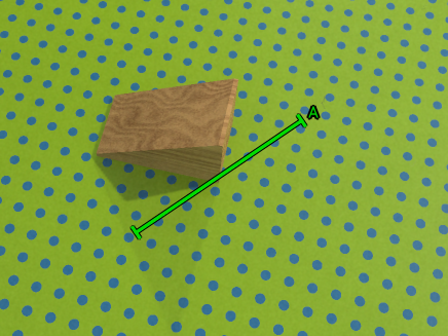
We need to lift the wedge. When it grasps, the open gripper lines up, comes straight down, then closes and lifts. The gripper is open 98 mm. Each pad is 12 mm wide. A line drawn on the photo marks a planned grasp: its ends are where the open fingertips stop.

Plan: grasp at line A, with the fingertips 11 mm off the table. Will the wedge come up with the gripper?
No
